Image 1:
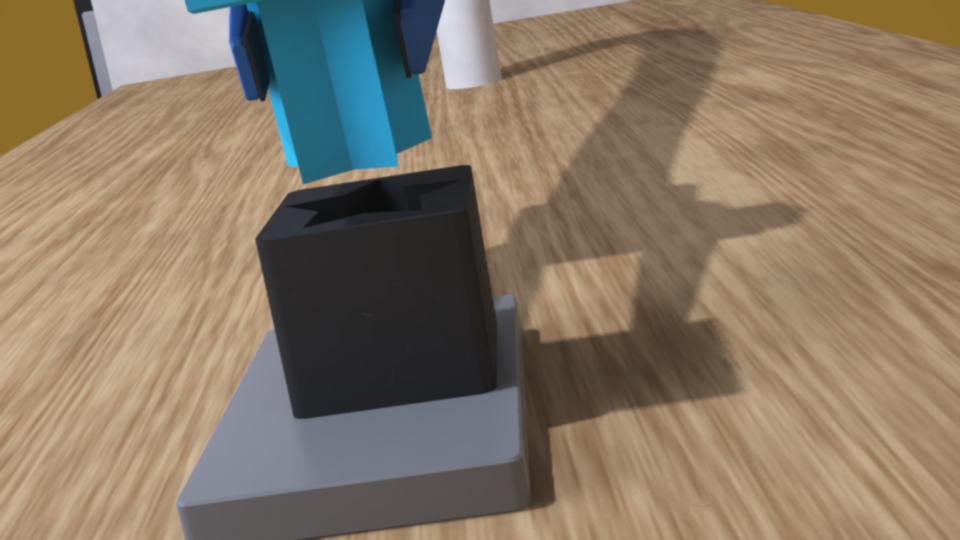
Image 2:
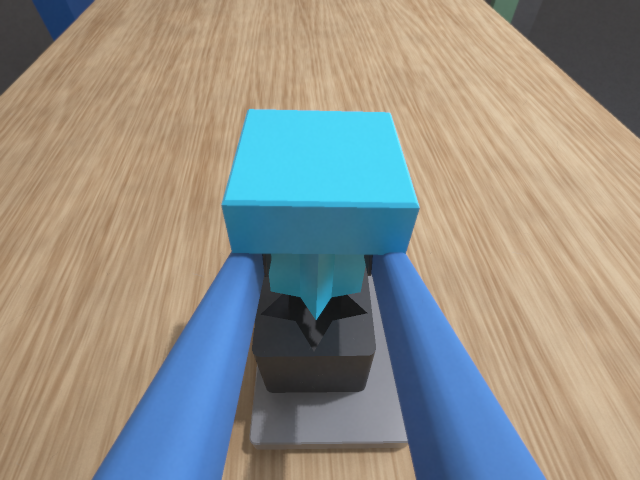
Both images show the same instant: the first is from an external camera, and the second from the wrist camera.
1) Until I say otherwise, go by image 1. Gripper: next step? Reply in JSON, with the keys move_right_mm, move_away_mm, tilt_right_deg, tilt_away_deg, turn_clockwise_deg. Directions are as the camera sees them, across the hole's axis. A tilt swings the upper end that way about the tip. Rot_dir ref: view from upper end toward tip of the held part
{"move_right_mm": 1.3, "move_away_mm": 2.2, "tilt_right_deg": 3, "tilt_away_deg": 3, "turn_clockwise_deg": 0}
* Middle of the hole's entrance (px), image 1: (370, 199)
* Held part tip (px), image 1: (357, 158)
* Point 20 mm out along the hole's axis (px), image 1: (356, 125)
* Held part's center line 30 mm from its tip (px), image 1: (330, 43)
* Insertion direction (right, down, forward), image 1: [0.16, 0.95, 0.28]
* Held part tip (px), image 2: (315, 280)
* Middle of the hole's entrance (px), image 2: (314, 298)
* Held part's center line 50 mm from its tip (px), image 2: (318, 191)
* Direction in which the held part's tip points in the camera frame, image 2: [-0.03, 0.69, 0.72]
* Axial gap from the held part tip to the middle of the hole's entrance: 11.9 mm
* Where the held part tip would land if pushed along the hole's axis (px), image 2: (316, 294)
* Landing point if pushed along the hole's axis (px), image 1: (365, 202)
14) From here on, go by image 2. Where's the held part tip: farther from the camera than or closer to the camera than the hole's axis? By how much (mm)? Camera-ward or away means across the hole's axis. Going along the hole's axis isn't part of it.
Farther, 2.3 mm
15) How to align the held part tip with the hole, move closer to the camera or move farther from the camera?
Closer
